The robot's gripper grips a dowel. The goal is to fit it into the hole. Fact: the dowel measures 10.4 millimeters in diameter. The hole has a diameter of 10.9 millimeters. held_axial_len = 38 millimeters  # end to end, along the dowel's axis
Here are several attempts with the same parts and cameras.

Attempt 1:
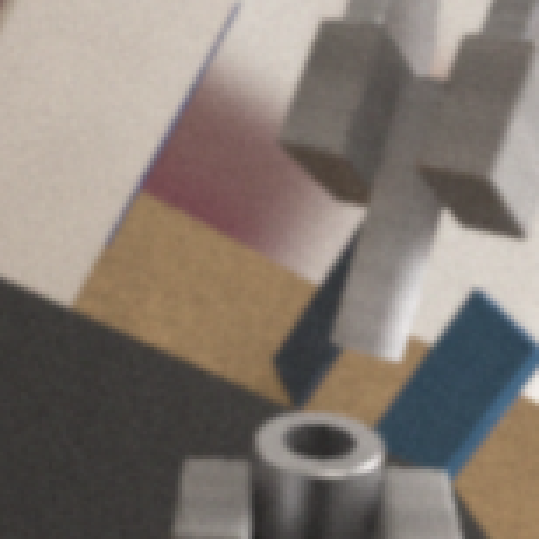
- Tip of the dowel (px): (365, 349)

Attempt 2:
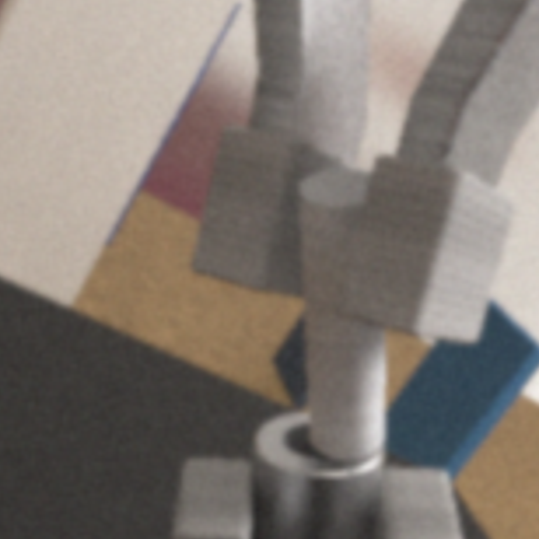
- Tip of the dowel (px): (346, 435)

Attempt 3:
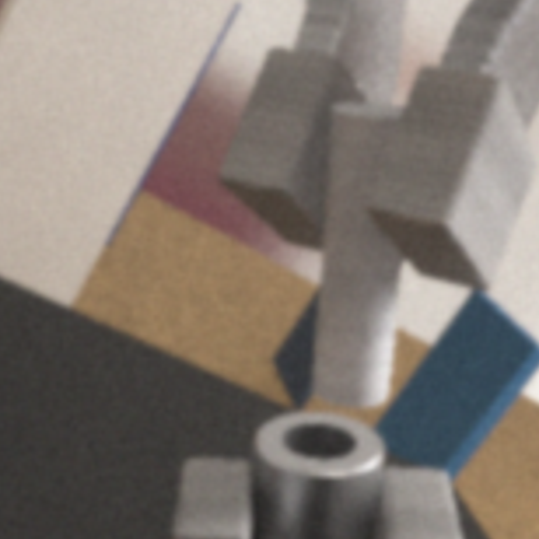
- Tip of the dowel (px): (349, 390)

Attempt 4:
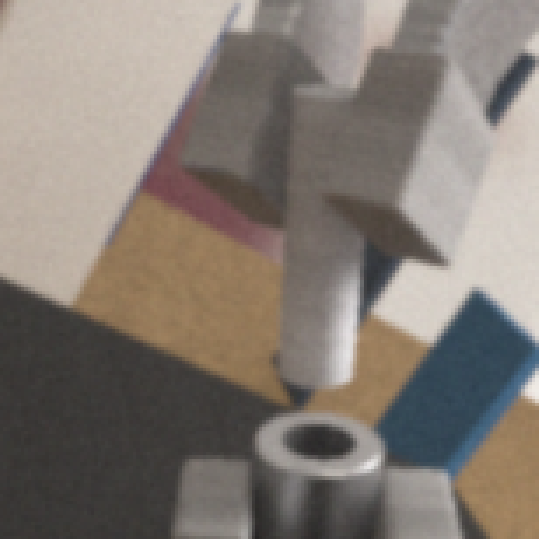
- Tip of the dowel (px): (314, 371)

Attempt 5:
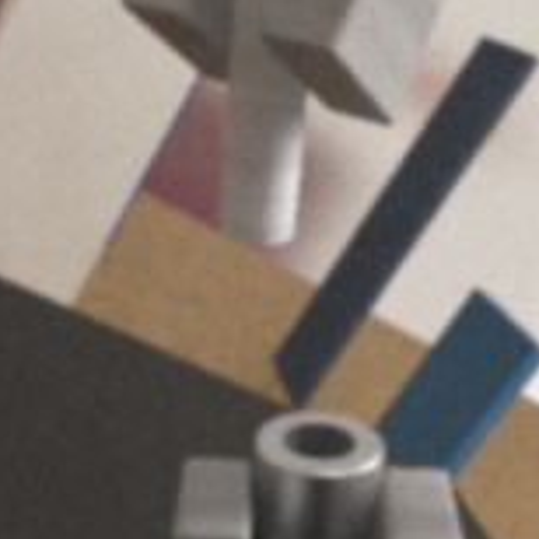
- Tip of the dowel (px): (255, 230)

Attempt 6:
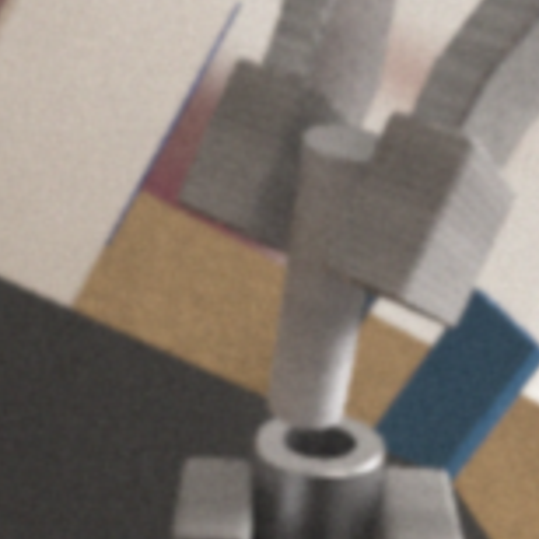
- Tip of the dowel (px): (304, 405)

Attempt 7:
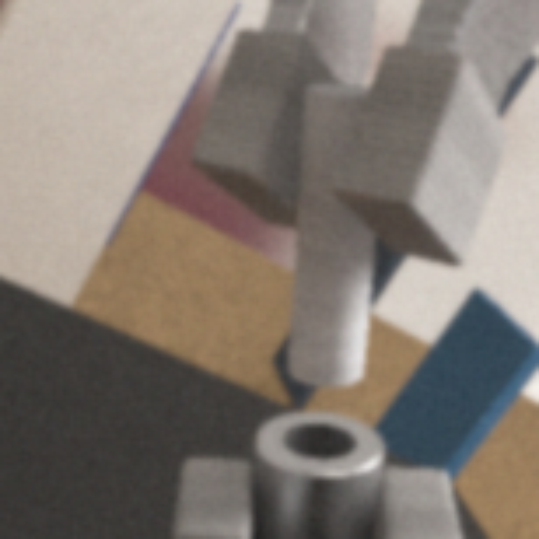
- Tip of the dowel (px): (325, 370)
